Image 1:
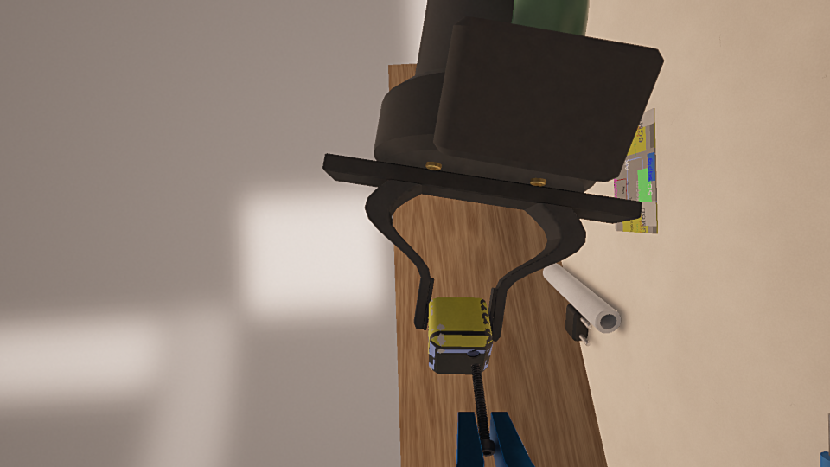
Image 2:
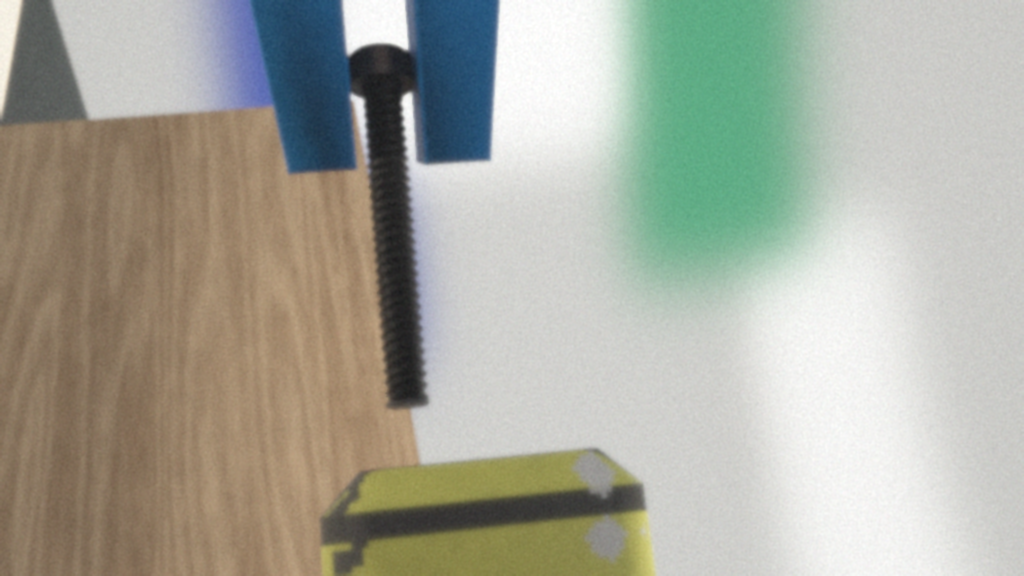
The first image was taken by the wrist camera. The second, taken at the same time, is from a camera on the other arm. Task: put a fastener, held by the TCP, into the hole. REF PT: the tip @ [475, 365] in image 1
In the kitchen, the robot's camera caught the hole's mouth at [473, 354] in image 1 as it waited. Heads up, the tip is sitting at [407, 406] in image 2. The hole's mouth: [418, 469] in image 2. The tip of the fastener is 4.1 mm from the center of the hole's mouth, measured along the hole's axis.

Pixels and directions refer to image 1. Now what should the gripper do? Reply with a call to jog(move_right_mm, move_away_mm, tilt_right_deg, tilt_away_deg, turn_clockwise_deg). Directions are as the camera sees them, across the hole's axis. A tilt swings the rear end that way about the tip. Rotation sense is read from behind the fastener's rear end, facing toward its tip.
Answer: jog(-0.4, 0.1, 0, 0, 0)
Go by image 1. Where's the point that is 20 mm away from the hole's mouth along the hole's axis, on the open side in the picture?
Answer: [480, 418]
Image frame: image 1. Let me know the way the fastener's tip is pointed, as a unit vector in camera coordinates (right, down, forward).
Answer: [0.01, -0.63, 0.78]
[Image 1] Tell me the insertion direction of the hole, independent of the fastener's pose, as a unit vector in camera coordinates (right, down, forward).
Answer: [0.01, -0.63, 0.78]
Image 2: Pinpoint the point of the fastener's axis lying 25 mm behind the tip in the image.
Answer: [379, 56]
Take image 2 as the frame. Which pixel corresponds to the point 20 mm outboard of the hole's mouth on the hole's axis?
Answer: [393, 177]
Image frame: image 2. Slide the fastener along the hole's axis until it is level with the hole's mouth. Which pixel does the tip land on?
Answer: [413, 470]
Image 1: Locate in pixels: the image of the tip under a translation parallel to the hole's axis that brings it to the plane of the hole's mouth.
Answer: [474, 354]
